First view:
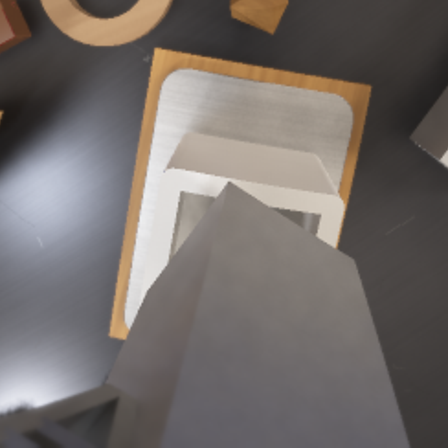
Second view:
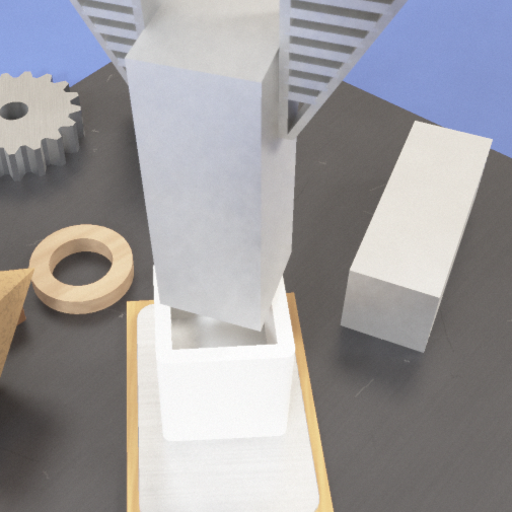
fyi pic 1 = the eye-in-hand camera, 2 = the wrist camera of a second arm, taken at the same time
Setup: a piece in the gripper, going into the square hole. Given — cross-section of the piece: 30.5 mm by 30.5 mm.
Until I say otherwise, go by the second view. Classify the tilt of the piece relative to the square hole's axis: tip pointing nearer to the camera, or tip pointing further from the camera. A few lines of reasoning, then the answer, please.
If it were straight, the piece would be seen about 41° from end-on
It's seen about 39° from end-on
Its tail end leans 41 - 39 = 2° nearer to the camera, so its tip points further from the camera
=> Further
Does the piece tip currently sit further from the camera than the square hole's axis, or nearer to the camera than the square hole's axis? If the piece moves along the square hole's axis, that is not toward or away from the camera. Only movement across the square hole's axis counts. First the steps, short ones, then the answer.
The second view: tip at (226, 277), square hole at (220, 305)
The first view: tip at (249, 278), square hole at (238, 267)
Let g be the gap along the axis, d the offset away from the second view's camera, and s the offset to the right in the second view
s ≈ 1.7 mm
In the second view it looks 8.4 mm out along the axis: 0.63 g + 0.78 d = 8.4
In the first view it looks 2.2 mm out along the axis: 0.39 g - 0.89 d + 0.22 s = 2.2
Solving: g = 10.3 mm, d = 2.5 mm
=> Further
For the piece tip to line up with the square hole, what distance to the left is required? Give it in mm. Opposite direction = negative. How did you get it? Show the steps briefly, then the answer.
Tip at (226, 277), square hole at (220, 305)
Gap along the axis ≈ 10.2 mm
Pushed straight in, it lands at (226, 299)
Its miss has a component of 5.6 px to the right
Scale that way ≈ 3.3 px/mm
Offset = 5.6 / 3.3 = 1.7 mm
=> 1.7
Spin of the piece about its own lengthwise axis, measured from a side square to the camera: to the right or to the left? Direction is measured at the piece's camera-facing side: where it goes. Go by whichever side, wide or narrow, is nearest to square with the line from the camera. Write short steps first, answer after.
Across its tip, its midline runs from (178, 265) to (276, 290)
Square to the camera, that would run from (175, 279) to (278, 275)
So it's rolled about 21° to the left
=> Left
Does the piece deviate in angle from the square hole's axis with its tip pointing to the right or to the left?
Right
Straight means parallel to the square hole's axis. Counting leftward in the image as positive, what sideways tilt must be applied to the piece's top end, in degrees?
-2°
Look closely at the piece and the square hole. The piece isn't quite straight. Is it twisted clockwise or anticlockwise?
clockwise
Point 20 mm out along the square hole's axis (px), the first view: (237, 307)
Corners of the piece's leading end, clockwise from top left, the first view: (228, 180), (354, 259), (267, 363), (146, 291)
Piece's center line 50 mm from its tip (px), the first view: (233, 434)
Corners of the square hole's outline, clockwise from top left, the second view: (168, 270), (265, 265), (277, 344), (172, 349)
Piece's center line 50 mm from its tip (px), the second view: (221, 154)
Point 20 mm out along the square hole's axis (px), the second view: (220, 261)
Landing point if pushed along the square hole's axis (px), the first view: (248, 259)
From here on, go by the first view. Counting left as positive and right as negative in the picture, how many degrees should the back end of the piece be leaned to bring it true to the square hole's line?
-3°
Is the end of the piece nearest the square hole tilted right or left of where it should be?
right
